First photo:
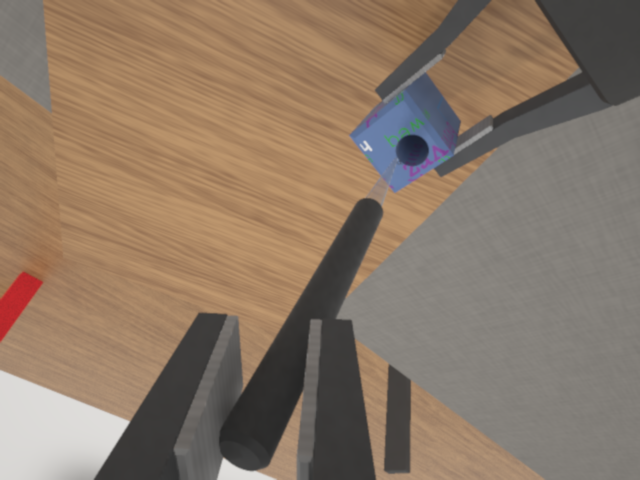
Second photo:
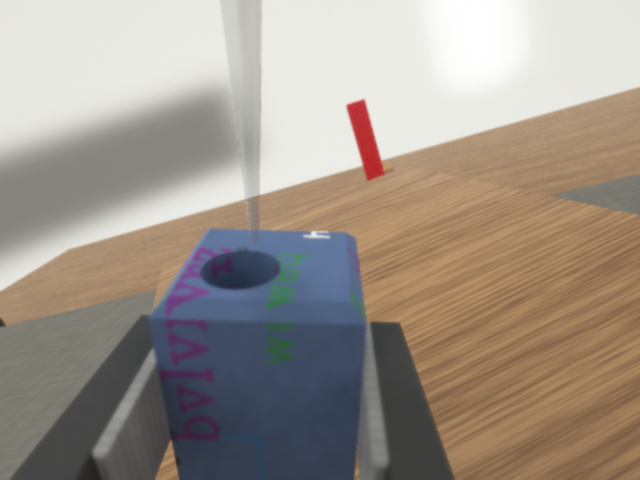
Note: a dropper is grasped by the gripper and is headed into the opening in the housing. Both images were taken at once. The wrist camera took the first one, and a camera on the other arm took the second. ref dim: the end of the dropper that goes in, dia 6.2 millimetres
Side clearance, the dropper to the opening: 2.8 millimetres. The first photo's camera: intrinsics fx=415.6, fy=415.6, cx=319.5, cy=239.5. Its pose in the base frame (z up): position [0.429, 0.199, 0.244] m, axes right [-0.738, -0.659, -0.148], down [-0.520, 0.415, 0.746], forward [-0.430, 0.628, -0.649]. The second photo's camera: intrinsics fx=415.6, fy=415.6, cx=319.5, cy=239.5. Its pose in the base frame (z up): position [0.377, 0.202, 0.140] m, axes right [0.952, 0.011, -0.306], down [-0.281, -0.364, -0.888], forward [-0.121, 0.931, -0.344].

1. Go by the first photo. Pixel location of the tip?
[396, 159]
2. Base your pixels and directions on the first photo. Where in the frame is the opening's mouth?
[412, 150]
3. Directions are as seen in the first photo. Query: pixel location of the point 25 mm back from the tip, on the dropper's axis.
[381, 186]
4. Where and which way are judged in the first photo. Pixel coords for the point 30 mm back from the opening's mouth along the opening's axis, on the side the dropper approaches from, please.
[396, 183]
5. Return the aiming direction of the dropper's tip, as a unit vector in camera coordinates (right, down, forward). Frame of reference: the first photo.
[0.33, -0.51, 0.80]
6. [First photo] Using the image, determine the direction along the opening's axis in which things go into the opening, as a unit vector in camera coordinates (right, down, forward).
[0.33, -0.51, 0.80]
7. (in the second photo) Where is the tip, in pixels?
[254, 241]
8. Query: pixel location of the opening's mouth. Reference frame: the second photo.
[241, 268]
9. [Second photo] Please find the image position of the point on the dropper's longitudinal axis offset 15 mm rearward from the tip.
[249, 149]
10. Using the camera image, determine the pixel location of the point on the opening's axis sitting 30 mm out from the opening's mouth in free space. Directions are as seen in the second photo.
[225, 48]
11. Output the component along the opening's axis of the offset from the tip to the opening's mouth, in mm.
1.6
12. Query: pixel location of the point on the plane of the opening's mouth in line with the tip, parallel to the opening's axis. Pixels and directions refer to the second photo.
[255, 250]
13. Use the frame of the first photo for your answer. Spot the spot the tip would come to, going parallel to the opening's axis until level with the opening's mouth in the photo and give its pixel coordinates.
[396, 157]
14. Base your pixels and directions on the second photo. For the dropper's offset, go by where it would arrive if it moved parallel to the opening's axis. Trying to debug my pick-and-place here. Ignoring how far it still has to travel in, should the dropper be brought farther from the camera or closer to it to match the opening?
Closer
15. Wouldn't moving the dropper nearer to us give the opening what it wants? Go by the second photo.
Yes
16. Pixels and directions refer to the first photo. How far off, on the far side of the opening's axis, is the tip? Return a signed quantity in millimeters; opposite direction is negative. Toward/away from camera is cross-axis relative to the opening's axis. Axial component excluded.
+4.7
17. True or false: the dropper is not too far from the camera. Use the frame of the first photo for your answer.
False
